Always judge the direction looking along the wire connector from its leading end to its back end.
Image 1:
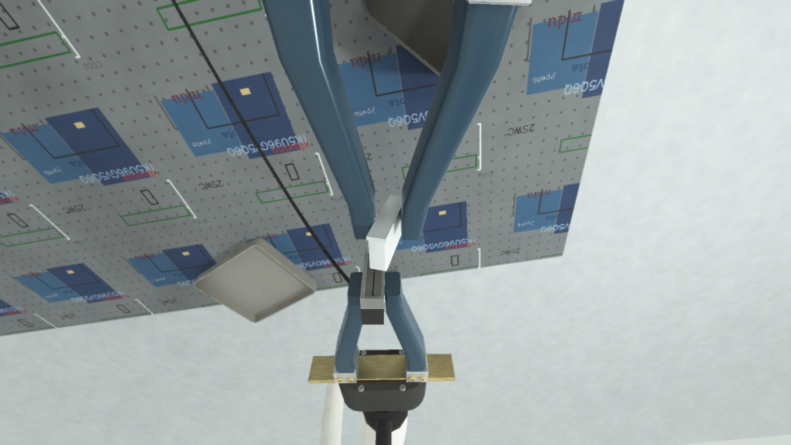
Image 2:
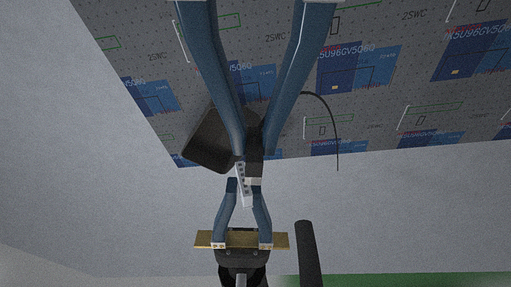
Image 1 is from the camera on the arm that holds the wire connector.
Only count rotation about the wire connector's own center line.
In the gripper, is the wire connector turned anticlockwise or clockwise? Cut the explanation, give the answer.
anticlockwise

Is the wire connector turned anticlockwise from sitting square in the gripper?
yes
